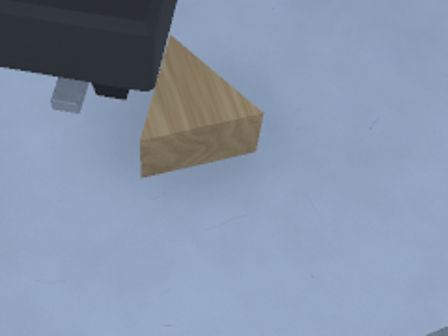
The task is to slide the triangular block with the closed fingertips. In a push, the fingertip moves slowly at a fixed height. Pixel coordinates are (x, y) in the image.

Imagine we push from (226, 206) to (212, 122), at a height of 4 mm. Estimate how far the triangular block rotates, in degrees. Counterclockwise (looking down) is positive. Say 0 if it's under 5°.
48
